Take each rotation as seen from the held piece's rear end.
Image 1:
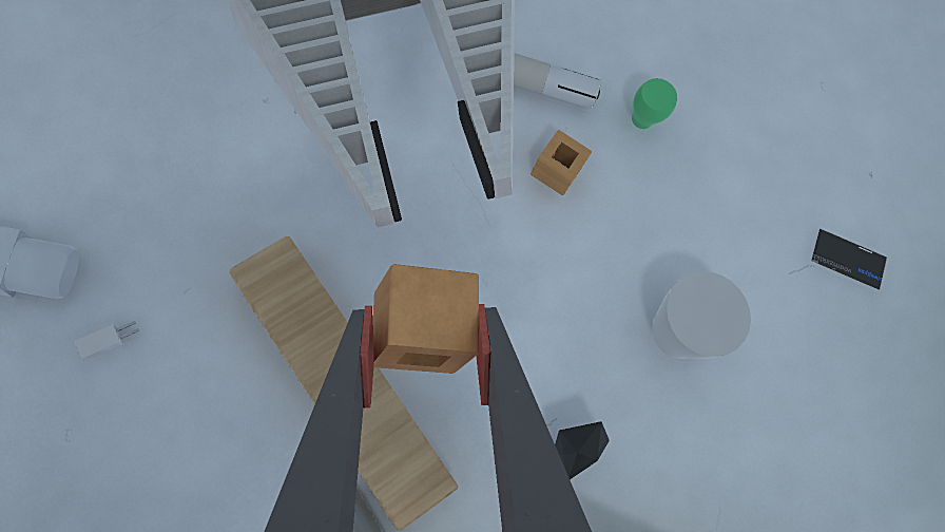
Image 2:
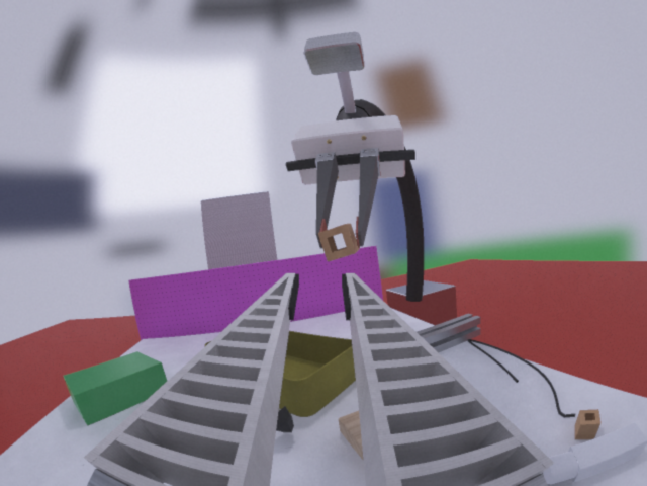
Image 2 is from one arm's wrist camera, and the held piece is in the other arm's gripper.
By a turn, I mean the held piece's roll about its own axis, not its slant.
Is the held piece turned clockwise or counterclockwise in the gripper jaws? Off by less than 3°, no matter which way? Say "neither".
clockwise
